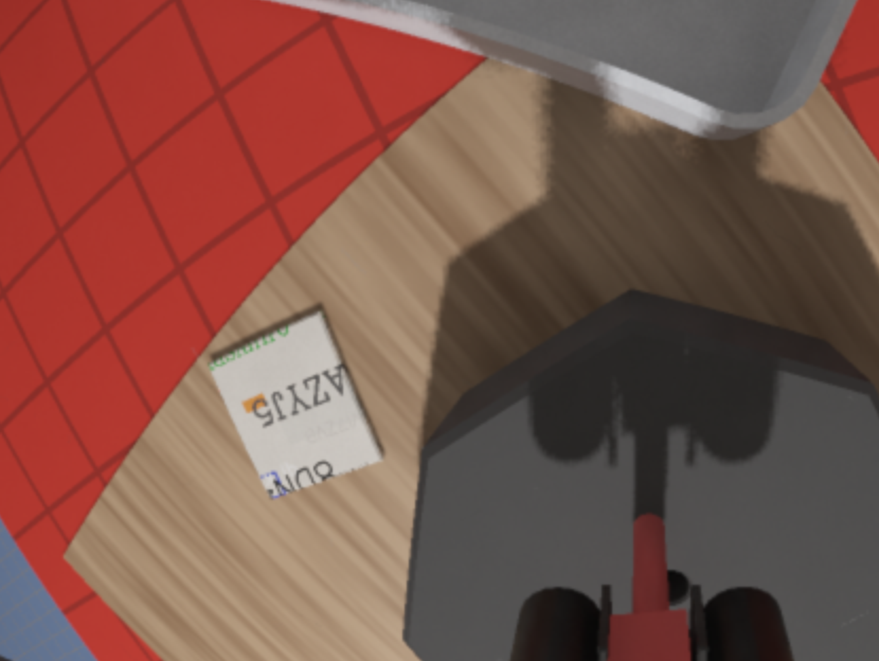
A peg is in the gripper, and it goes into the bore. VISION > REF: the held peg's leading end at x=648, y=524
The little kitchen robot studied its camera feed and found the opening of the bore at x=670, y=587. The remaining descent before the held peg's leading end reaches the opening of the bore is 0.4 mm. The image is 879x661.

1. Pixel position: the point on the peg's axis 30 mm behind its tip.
x=651, y=633

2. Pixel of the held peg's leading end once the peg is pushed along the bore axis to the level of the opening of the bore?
x=648, y=524

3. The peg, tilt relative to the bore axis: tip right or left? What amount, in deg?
Right, 1°

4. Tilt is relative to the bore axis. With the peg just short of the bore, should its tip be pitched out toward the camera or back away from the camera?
Back away from the camera

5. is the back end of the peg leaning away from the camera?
yes

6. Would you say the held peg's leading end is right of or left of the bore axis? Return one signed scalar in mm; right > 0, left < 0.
-3

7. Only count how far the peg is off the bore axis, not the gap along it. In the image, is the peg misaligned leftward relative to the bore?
Yes

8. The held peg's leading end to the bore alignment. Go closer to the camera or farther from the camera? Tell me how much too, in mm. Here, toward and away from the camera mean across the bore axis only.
Farther, 14 mm

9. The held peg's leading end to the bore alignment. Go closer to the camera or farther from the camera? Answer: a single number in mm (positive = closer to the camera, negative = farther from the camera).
-14

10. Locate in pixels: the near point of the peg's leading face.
x=648, y=515
